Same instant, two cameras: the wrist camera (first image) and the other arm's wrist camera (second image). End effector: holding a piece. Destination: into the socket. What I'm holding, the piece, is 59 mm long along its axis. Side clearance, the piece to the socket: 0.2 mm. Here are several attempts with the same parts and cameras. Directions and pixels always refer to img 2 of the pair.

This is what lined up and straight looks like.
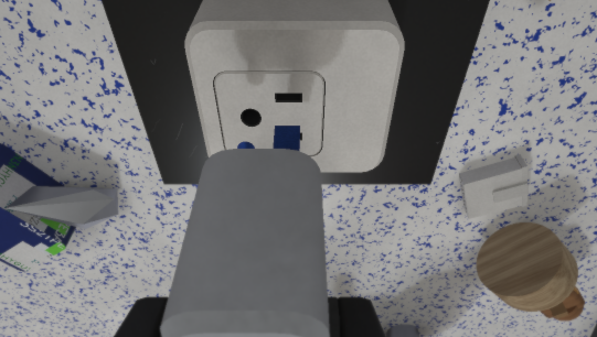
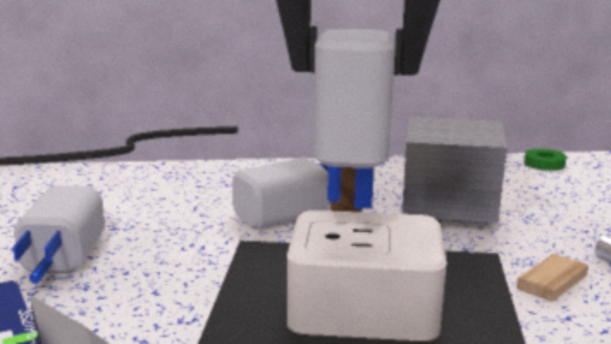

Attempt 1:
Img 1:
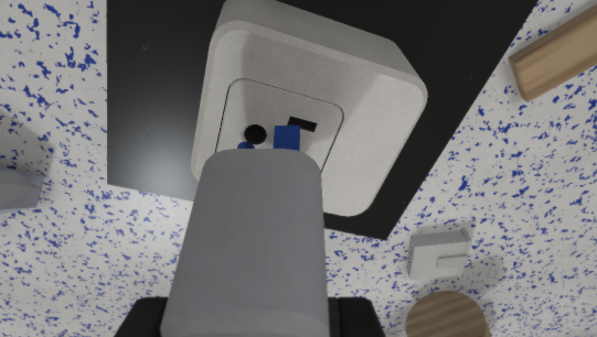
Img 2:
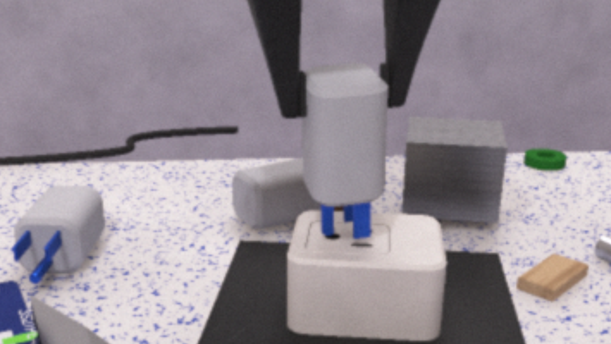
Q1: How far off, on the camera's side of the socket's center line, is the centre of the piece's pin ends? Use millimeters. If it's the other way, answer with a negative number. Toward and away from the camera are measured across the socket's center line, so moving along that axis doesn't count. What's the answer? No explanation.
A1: 1.2
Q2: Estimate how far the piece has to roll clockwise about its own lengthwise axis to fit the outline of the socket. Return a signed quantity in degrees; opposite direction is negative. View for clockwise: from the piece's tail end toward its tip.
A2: 18
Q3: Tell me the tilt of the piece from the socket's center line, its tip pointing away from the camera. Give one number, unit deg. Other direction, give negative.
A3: 6
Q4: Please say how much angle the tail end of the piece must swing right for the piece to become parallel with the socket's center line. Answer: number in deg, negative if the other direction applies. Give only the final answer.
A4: 2
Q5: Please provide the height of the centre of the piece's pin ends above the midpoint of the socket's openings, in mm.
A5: 2.8 mm
